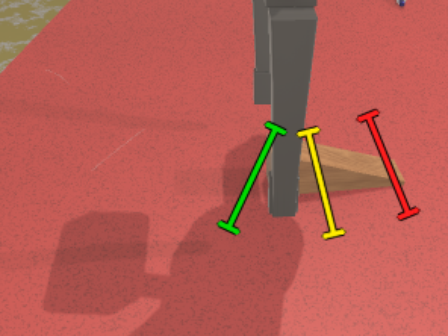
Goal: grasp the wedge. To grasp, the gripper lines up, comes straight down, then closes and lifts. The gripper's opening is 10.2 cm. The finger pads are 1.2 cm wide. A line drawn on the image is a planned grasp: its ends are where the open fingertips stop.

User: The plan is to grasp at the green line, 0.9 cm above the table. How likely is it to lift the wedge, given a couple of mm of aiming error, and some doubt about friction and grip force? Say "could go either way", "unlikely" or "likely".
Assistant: unlikely
